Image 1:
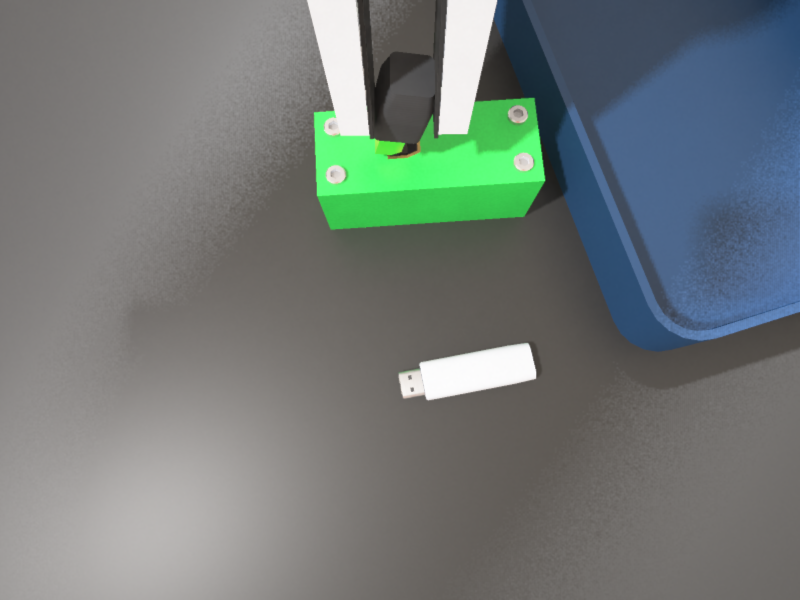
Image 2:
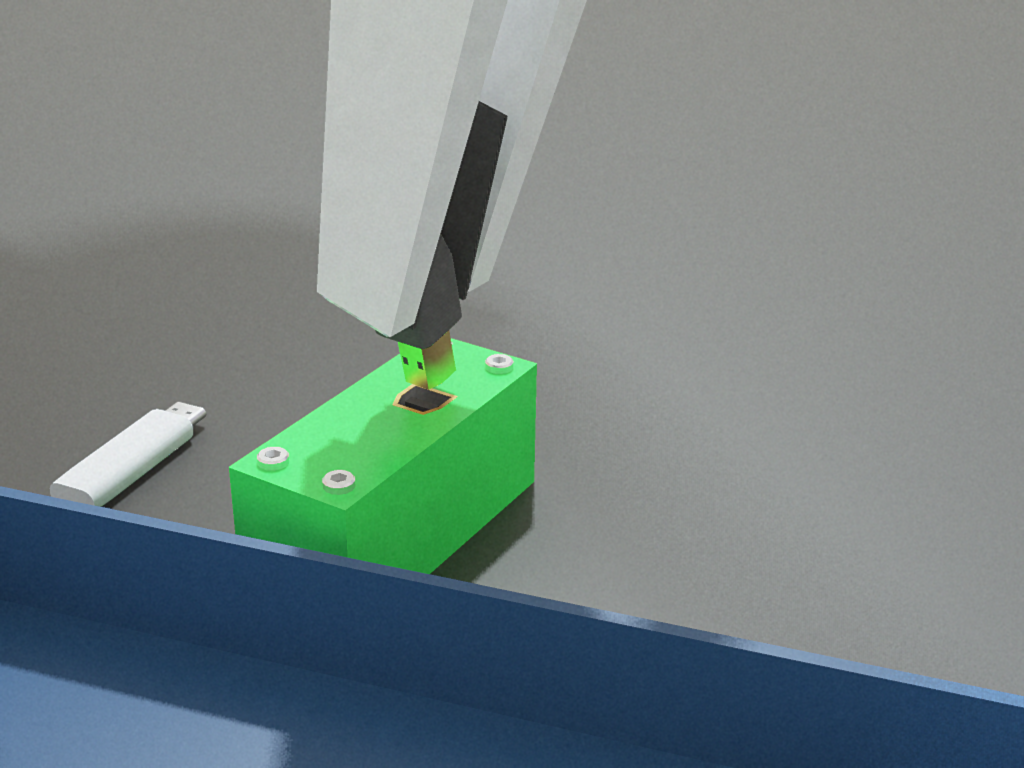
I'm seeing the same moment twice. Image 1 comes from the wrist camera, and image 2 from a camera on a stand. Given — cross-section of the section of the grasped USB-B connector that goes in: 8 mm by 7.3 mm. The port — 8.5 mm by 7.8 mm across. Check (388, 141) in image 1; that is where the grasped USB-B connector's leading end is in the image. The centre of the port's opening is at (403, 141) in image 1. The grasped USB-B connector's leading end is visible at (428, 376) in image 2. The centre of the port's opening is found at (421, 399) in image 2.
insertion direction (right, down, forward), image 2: [-0.02, 0.88, 0.48]
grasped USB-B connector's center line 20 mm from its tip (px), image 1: (402, 103)
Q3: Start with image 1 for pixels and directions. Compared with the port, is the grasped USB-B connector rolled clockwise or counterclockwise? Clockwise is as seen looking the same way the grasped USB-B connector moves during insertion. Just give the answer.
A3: clockwise
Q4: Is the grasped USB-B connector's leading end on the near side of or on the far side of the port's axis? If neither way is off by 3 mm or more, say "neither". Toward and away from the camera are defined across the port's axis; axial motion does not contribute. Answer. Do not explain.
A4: neither
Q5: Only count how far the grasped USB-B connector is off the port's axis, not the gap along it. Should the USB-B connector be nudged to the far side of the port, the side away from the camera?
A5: Yes
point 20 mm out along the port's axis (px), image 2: (420, 304)
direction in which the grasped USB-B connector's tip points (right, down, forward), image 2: [0.11, 0.78, 0.61]
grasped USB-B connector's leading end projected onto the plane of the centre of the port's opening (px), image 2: (429, 389)
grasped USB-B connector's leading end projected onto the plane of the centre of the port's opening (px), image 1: (388, 146)
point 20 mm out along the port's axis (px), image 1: (402, 102)
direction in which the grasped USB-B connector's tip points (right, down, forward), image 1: [-0.19, 0.19, 0.96]
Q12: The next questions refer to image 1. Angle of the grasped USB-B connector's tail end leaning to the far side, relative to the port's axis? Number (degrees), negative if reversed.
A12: -1
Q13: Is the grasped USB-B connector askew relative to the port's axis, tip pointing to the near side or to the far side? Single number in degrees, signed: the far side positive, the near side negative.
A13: +1
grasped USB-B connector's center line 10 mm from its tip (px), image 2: (420, 334)
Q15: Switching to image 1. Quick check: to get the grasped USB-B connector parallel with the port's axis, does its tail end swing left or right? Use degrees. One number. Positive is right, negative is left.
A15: -12
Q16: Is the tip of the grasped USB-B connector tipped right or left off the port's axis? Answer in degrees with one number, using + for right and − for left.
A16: -12
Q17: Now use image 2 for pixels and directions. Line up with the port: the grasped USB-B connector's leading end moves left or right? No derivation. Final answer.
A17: left
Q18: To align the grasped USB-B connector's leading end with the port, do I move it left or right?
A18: left
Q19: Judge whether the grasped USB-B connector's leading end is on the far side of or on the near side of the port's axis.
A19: far side
